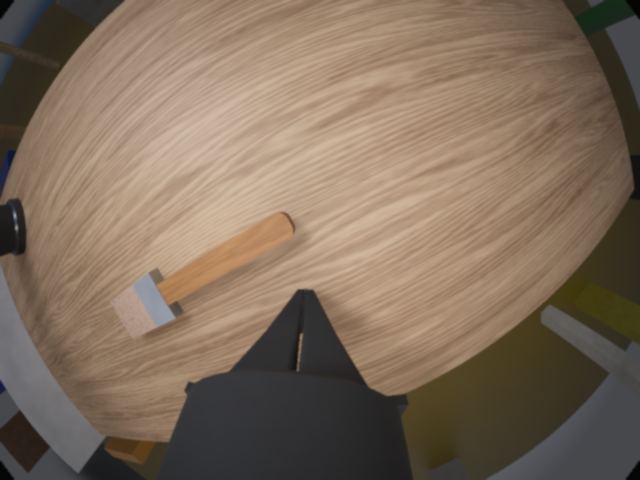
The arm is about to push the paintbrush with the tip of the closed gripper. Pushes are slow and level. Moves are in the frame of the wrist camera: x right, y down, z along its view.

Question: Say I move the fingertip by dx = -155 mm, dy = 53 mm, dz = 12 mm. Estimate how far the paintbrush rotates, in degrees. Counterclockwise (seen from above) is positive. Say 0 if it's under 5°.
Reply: 0

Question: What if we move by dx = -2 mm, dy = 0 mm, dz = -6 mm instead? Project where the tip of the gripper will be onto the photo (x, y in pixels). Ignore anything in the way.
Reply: [301, 294]

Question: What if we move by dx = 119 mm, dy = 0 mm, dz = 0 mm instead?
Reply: [463, 286]

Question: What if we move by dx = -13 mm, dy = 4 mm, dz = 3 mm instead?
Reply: [287, 296]
